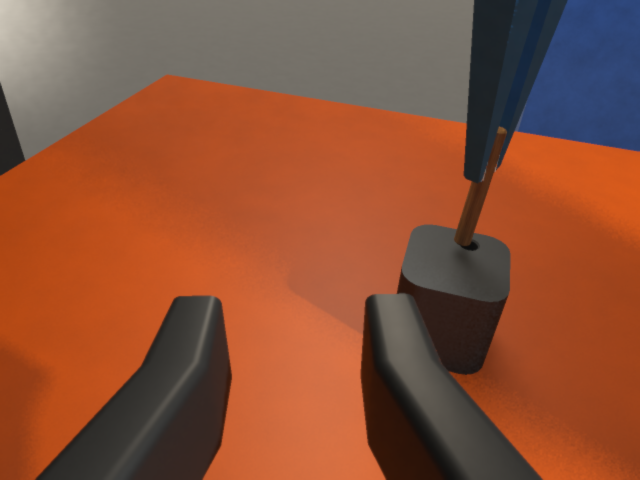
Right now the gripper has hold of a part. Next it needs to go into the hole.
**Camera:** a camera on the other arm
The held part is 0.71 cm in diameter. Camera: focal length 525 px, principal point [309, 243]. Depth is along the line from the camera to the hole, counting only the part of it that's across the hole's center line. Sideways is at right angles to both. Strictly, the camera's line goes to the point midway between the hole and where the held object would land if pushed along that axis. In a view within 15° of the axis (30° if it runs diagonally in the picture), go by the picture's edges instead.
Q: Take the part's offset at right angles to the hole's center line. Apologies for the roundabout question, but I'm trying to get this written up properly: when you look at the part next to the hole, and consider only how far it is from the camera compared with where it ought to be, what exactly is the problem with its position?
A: It's too close to the camera

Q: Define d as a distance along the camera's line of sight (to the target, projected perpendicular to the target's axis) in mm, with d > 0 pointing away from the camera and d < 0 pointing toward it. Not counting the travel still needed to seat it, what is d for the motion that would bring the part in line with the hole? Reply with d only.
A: 5

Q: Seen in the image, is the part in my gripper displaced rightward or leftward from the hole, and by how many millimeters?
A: Leftward, 3 mm

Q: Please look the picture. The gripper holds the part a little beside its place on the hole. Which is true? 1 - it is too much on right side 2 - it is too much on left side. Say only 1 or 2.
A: 2

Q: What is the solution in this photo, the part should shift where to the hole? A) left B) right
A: B

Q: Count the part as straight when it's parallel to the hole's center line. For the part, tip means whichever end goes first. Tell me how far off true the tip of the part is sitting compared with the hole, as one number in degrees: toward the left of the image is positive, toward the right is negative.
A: 2°

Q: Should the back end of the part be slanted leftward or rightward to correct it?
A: It should be slanted leftward.

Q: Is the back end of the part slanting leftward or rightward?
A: It slants rightward.

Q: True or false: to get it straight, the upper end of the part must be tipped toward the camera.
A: True

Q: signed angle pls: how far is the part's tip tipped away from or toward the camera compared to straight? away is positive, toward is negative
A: -7°
